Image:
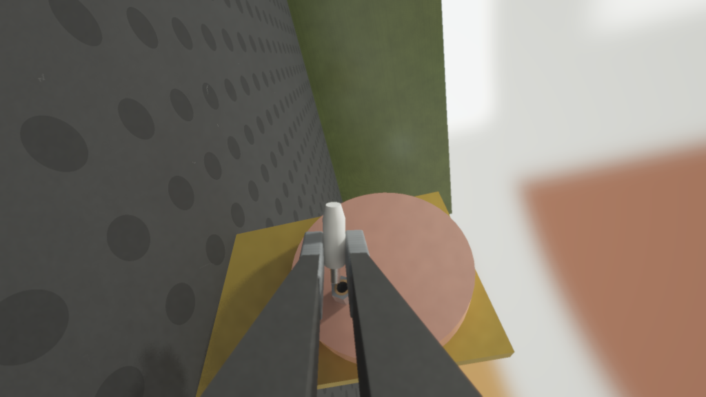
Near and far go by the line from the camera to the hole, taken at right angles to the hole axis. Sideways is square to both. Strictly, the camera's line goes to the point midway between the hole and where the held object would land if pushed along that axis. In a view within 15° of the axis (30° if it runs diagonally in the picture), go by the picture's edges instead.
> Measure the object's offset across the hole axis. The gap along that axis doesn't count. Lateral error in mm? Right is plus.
-1.9 mm
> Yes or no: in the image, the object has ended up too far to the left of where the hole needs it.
Yes
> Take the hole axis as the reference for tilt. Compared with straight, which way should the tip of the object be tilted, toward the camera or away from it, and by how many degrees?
Away from the camera, 22°
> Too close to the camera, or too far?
Too far.
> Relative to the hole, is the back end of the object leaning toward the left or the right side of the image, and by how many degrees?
Toward the right side, 22 degrees
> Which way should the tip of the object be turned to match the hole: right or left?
Right
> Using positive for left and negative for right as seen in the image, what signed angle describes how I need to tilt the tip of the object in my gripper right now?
-22°
